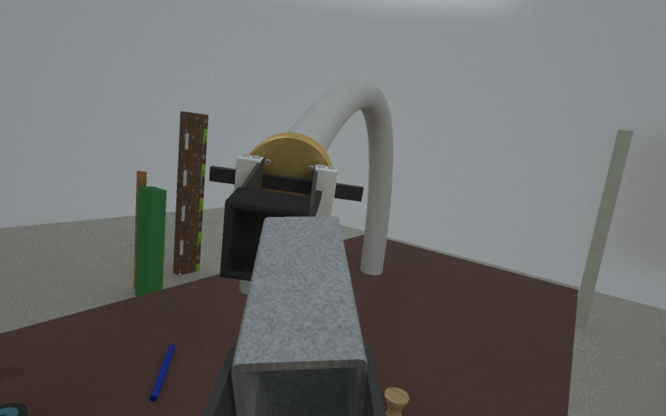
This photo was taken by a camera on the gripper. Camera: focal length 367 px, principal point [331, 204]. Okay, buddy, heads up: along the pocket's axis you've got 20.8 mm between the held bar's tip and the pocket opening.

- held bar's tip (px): [302, 249]
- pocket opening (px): [263, 245]
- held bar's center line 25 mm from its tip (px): [301, 286]
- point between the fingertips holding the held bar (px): [302, 364]
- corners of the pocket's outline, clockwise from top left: [232, 210], [300, 219], [292, 279], [227, 271]
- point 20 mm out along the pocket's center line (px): [256, 264]
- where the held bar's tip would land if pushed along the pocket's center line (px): [304, 231]

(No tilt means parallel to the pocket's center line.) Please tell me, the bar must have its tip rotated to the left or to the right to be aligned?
To the right.

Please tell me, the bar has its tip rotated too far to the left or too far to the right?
Too far to the left.

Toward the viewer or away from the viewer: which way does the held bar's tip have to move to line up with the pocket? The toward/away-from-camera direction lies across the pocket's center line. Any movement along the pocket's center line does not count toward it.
away

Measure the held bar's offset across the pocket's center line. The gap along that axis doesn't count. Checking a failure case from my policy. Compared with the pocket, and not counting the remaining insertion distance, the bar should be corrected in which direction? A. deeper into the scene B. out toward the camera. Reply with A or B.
A

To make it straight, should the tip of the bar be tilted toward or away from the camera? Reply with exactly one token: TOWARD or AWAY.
AWAY

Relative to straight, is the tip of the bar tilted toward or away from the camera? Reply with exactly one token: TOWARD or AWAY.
TOWARD

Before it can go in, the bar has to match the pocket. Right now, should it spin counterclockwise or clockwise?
clockwise

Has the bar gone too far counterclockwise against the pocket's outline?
Yes
